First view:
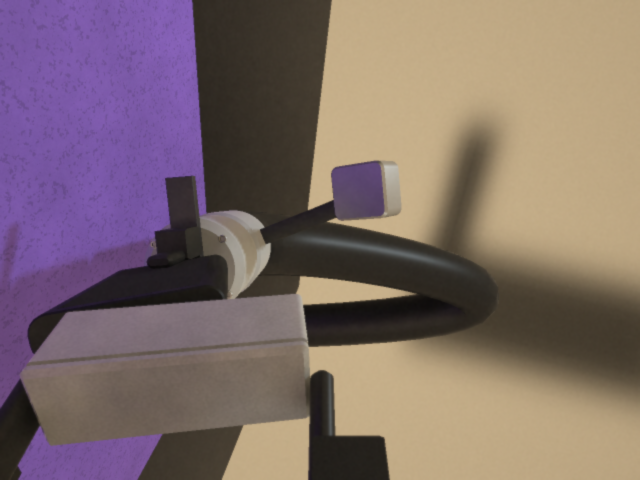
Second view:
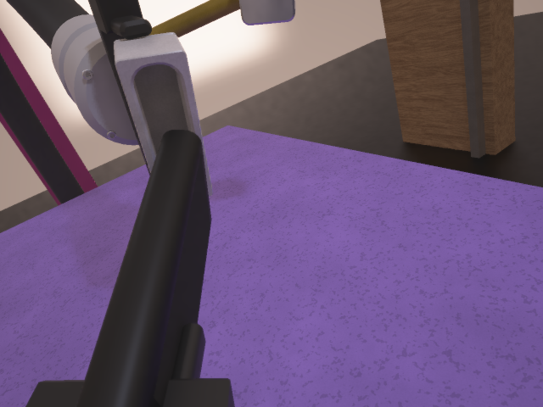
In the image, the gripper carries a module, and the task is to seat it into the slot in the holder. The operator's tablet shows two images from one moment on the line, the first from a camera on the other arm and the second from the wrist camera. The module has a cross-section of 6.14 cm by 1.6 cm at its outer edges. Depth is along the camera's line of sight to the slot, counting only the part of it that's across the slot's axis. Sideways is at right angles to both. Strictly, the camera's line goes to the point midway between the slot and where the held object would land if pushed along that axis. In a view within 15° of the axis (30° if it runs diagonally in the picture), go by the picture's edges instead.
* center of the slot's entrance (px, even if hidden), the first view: (191, 336)
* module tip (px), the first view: (131, 322)
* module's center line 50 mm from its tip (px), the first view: (157, 293)
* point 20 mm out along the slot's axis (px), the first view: (200, 302)
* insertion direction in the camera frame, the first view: [0.11, 0.41, -0.90]
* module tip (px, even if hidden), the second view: (189, 184)
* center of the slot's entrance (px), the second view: (172, 140)
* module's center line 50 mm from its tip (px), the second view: (169, 281)
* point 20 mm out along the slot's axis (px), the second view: (179, 164)
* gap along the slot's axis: 6.8 mm
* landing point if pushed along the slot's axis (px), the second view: (187, 175)
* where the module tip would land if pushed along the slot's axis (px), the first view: (125, 335)
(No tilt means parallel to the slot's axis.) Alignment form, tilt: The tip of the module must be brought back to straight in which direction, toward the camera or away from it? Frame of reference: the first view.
The tip must be brought back 21° away from the camera.
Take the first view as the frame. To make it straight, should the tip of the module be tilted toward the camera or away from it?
The tip should be tilted 21° away from the camera.
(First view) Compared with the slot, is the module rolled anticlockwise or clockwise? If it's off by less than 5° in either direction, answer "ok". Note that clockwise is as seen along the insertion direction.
ok
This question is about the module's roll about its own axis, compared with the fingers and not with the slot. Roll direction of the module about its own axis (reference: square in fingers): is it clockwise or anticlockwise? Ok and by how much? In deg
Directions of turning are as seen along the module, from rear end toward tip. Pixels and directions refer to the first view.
clockwise, 4°
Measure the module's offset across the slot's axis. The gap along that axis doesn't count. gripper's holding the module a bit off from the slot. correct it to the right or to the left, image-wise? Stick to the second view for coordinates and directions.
to the left
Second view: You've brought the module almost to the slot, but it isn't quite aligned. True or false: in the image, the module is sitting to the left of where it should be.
False
